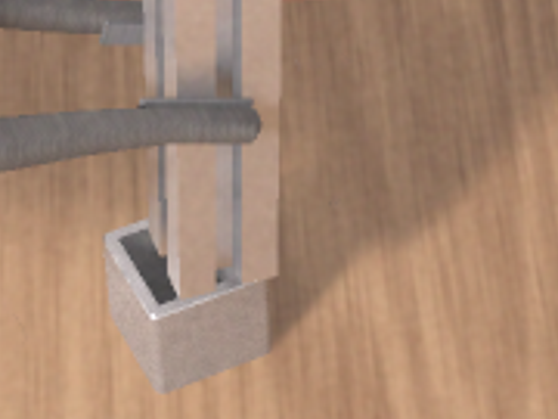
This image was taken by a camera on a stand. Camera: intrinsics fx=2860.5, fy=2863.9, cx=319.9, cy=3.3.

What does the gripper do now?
Swing the grasped profile's rear end 2° to the left, pivoting on its tip. Twist it 6° anticlockwise, as seen from its rear end. Shift the grasped profile 5.5 mm to the left and 9.3 mm further from the camera. Then guide it straight in.
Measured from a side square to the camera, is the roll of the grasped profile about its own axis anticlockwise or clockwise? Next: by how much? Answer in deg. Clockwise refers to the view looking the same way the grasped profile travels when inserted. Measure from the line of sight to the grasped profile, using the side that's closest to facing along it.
anticlockwise, 18°
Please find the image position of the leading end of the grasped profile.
[212, 253]
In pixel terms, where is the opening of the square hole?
[184, 254]
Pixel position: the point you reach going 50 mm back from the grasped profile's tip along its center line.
[211, 62]
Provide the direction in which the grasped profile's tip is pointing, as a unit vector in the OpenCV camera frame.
[-0.02, 0.77, 0.64]
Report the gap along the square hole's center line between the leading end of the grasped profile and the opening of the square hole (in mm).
9.5 mm
